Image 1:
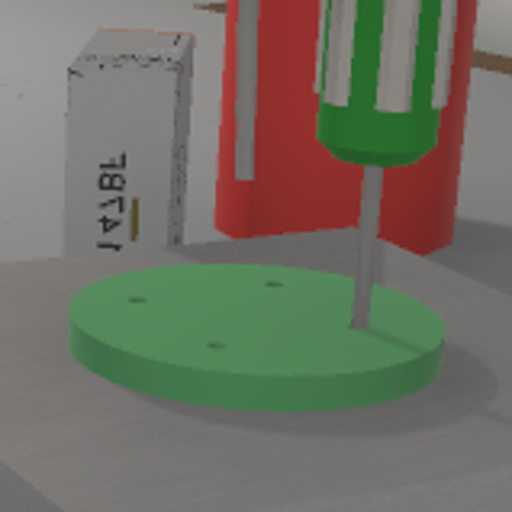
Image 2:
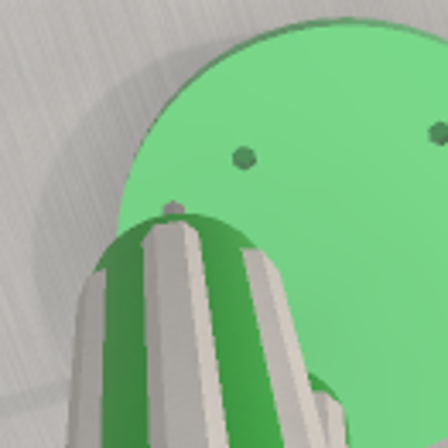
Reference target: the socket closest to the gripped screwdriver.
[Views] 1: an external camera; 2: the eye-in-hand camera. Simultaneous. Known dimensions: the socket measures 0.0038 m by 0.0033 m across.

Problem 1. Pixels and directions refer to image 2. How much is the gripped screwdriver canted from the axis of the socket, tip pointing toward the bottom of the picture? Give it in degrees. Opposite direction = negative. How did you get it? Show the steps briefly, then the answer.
Tip at [173, 212]
50 mm back along its center line: [186, 344]
If it were straight, that would be at [147, 351]
The difference has a component of 6.0 px toward the top of the picture
At about 9.34 px/mm, that's 6.0 / 9.34 = 0.6 mm
Its back end leans asin(0.6 / 50) = 1° that way, so its tip points toward the bottom of the picture
Answer: 1
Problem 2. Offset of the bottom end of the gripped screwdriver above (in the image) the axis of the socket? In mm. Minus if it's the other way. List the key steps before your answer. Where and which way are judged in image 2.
Tip at [173, 212], socket at [244, 158]
Gap along the axis ≈ 30.6 mm
Pushed straight in, it lands at [184, 152]
Its miss has a component of 6.1 px toward the top of the picture
Scale that way ≈ 6.75 px/mm
Offset = 6.1 / 6.75 = 0.9 mm
Answer: 0.9
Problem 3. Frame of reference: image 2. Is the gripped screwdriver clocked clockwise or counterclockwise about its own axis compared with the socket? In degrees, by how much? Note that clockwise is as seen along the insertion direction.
Hard to tell from this view: somewhere between 25° clockwise and 12° counterclockwise. I'd look again from closer, or from another side.
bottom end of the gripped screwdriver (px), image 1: [244, 179]
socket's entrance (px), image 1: [217, 345]
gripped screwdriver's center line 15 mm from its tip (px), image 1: [246, 84]
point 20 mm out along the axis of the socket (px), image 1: [224, 230]
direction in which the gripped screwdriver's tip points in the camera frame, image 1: [0.00, 0.95, 0.32]
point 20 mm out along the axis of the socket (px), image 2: [241, 196]
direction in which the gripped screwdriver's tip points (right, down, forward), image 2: [-0.08, -0.24, 0.97]
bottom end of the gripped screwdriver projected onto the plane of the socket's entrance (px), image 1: [232, 361]
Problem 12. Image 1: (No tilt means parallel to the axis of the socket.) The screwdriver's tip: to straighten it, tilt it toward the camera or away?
Away, by 4°.
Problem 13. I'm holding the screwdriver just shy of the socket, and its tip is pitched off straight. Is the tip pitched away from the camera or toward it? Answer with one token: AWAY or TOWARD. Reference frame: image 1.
TOWARD
